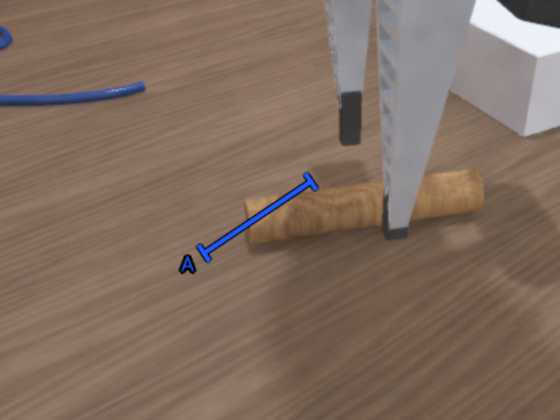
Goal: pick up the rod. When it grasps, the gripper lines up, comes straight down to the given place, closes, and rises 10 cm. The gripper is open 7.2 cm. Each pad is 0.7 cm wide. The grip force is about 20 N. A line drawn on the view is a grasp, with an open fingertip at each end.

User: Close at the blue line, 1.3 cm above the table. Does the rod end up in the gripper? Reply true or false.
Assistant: false
